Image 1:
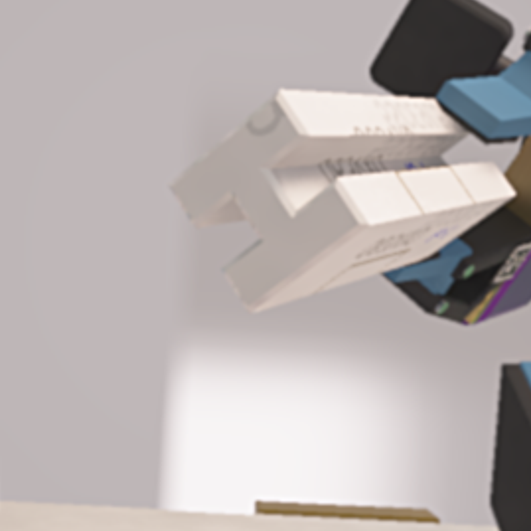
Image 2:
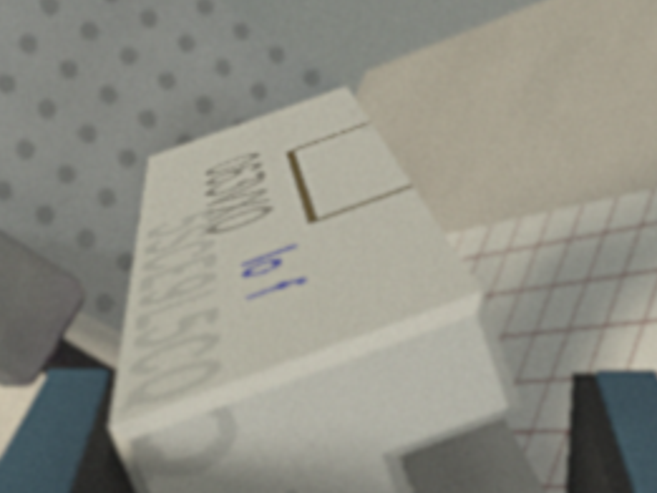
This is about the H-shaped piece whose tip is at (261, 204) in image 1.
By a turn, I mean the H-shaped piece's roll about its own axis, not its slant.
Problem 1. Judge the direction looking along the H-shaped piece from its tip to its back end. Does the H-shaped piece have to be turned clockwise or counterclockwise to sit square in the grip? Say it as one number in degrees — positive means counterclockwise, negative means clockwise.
19

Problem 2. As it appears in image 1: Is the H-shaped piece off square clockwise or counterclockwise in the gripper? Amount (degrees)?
19° clockwise

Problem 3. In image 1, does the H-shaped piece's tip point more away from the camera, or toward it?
Toward
